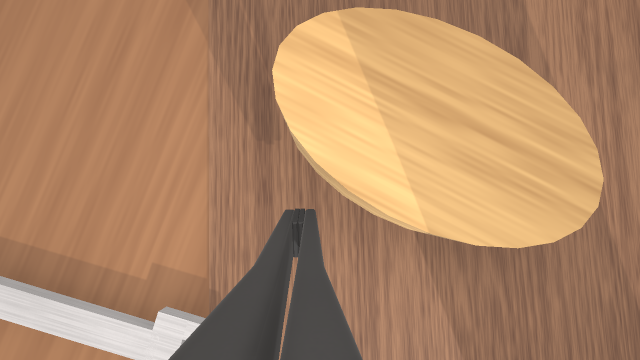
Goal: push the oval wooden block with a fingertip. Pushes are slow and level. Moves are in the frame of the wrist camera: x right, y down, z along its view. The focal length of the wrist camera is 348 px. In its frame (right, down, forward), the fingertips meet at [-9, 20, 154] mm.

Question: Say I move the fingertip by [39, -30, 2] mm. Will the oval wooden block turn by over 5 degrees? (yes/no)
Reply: no
